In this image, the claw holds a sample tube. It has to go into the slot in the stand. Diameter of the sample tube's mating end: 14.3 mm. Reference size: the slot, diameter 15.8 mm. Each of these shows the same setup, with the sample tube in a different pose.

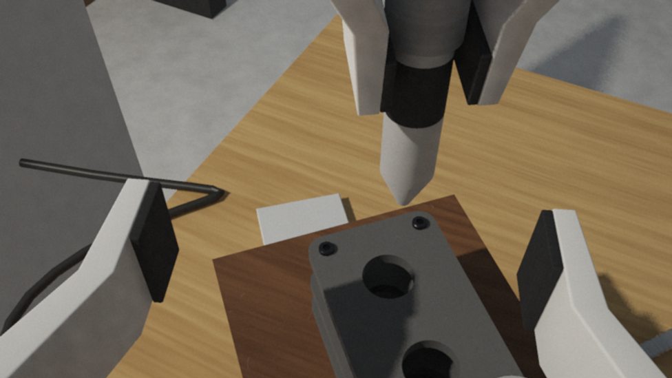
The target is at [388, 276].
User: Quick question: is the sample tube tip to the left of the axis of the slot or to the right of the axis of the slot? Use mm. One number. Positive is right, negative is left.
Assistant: 1.7

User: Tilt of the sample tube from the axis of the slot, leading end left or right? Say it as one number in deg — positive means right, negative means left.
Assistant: 0

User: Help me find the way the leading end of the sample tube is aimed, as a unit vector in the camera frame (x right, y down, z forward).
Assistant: [-0.02, 0.65, 0.76]

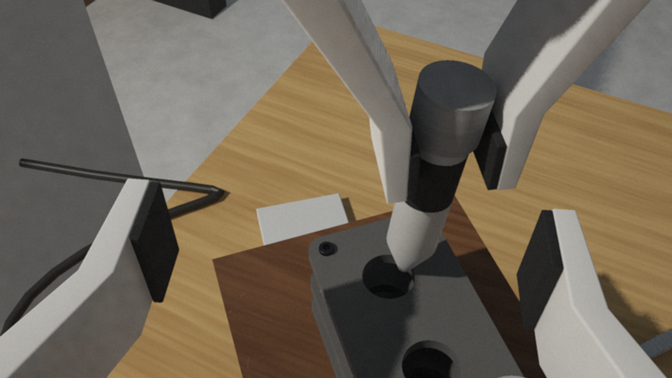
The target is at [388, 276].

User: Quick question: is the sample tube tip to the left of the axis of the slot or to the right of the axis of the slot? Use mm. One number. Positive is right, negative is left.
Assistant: 4.2

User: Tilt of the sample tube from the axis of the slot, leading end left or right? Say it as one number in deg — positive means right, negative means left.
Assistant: -5

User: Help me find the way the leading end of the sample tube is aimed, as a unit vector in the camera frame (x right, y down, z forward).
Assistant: [-0.11, 0.66, 0.75]

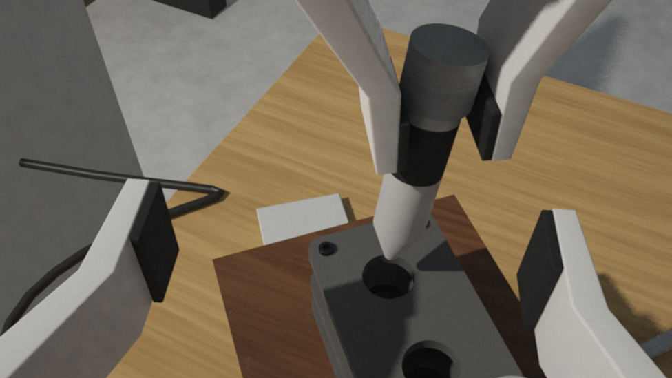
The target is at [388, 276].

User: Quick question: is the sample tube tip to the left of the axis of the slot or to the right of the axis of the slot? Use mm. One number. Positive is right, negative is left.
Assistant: -0.1

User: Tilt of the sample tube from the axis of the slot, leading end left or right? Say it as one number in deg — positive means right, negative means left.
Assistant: -6

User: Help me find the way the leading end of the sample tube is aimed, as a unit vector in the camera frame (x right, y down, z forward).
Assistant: [-0.14, 0.71, 0.69]

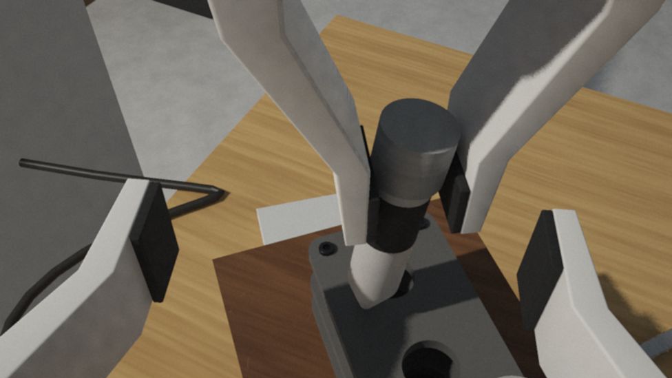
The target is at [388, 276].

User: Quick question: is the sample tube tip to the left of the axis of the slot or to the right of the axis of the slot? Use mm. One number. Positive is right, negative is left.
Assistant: -5.9

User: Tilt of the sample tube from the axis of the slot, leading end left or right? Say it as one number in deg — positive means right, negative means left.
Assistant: -7

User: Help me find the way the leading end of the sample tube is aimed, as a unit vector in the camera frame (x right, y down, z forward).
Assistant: [-0.15, 0.66, 0.73]

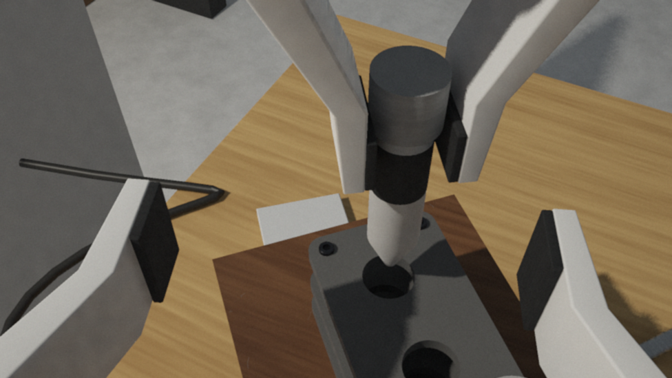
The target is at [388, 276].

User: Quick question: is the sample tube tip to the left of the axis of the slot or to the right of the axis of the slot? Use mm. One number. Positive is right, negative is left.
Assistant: 0.0

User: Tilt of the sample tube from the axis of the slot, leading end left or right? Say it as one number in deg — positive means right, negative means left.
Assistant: 0

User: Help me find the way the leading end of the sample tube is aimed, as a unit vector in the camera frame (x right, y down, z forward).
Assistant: [-0.02, 0.65, 0.76]

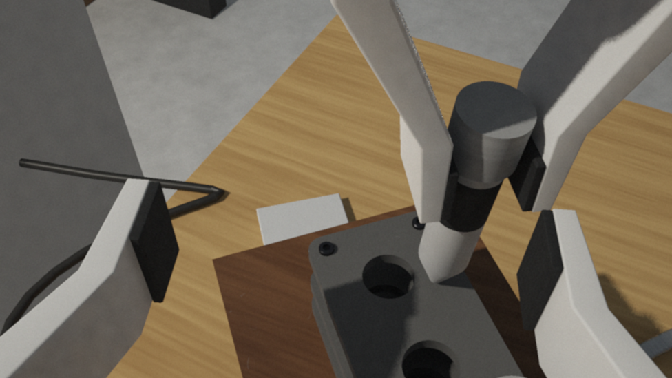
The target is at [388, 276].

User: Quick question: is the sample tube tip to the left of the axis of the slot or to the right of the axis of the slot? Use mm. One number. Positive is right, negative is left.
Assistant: 13.7

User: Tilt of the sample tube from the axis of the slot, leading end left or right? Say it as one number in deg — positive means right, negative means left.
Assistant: -4

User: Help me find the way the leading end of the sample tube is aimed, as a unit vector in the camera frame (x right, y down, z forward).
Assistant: [-0.08, 0.61, 0.79]

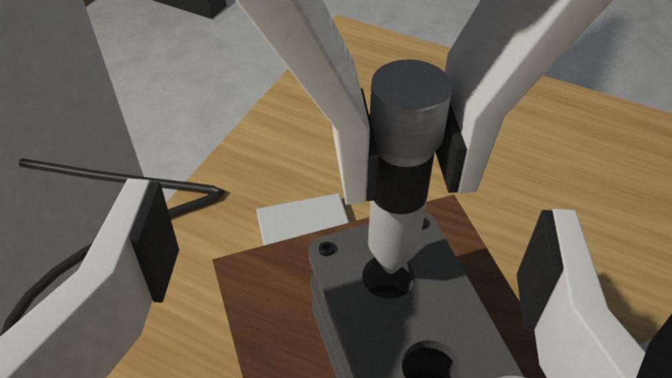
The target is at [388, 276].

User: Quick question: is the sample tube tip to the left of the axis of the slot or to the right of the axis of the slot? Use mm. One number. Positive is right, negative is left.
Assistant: 0.4

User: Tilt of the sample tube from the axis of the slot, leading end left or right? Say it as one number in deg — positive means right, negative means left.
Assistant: 0

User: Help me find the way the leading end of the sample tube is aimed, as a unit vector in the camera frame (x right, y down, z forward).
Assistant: [-0.02, 0.66, 0.75]

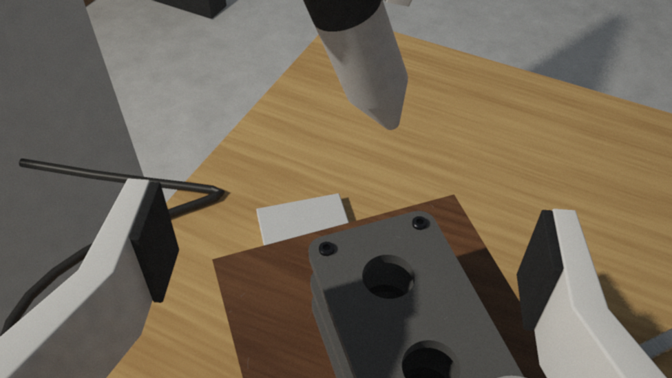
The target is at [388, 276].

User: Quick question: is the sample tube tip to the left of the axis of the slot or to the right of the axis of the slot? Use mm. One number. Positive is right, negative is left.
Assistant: -2.9

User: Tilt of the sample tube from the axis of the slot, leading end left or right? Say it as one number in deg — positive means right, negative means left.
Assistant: 19

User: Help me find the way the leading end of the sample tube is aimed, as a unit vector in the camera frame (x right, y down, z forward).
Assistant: [0.31, 0.59, 0.74]
